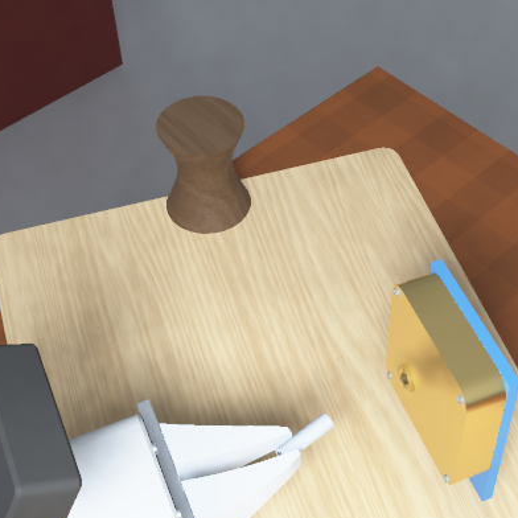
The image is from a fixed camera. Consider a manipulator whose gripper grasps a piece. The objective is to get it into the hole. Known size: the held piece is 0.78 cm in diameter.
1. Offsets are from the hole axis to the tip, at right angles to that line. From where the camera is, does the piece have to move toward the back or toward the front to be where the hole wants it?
back
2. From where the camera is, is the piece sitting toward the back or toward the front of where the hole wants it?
front
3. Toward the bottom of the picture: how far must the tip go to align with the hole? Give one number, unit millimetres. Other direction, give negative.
-5.9
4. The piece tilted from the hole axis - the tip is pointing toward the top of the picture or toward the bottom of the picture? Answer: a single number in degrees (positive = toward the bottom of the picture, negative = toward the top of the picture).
-15.9
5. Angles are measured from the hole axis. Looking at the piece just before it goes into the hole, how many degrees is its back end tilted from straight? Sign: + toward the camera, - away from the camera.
+8.8°
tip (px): [327, 420]
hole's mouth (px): [403, 379]
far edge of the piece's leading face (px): [325, 421]
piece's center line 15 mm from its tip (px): [302, 439]
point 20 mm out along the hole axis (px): [365, 393]
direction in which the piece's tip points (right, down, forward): [0.72, -0.49, 0.49]
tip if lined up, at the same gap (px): [321, 409]
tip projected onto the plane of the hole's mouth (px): [410, 390]
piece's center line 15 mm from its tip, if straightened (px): [297, 431]
